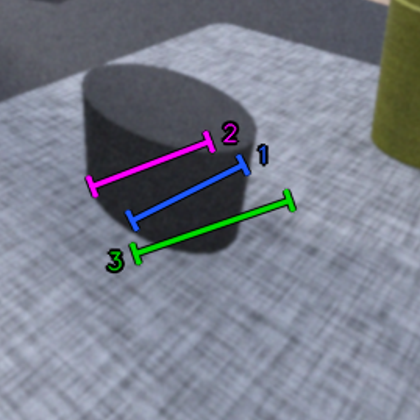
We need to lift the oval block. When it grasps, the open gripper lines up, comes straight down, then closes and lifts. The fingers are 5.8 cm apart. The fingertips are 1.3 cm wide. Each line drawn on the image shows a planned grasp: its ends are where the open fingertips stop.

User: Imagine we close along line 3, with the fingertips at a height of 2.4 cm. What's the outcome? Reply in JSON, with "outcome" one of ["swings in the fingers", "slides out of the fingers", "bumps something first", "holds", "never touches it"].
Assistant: {"outcome": "never touches it"}
